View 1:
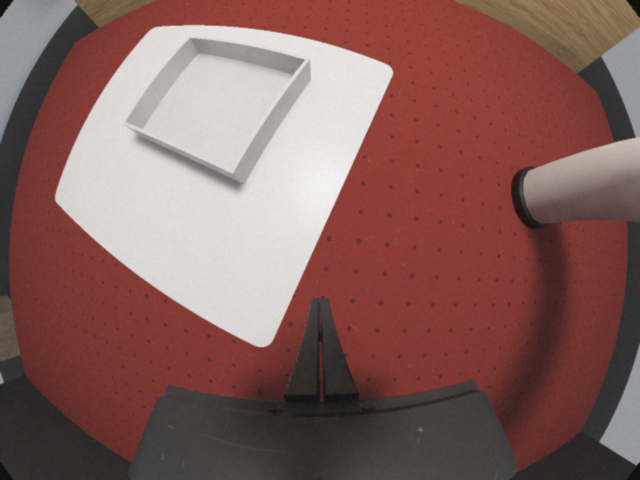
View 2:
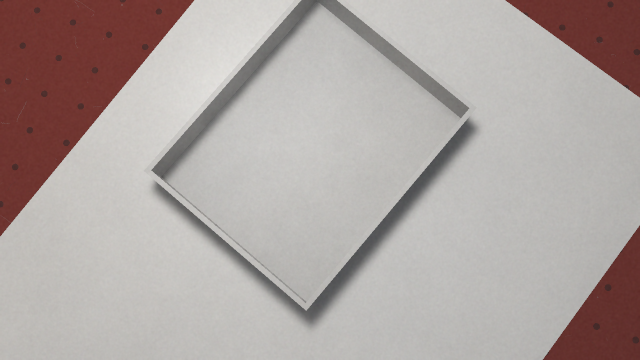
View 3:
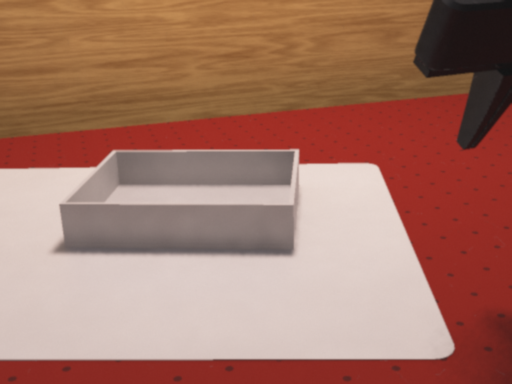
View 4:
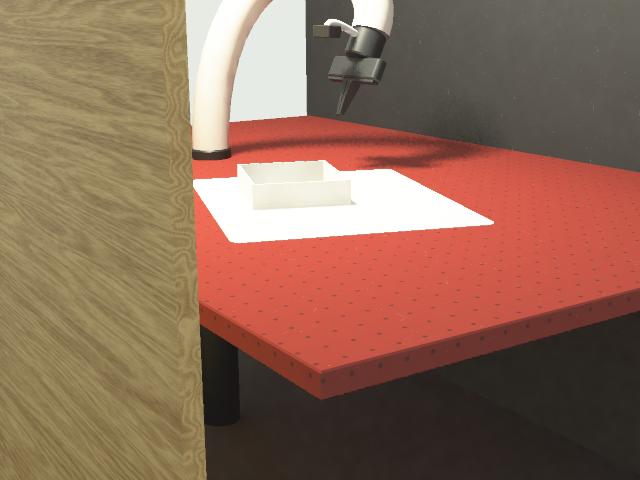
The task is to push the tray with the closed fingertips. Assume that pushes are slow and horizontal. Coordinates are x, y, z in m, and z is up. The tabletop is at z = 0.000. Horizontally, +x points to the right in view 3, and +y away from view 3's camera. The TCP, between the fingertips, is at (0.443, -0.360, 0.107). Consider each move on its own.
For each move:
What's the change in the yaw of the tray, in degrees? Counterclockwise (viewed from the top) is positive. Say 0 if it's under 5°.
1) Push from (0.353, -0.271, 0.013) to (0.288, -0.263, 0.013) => -10
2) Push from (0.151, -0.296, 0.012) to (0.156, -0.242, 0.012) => -13
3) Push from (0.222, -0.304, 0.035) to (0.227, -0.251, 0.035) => 0
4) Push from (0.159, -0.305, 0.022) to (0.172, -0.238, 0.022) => -13
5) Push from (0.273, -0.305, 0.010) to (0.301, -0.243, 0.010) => 20
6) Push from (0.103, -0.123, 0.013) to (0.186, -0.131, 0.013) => -15
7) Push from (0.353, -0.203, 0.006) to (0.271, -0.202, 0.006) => 0
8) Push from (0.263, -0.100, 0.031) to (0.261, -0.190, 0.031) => -20
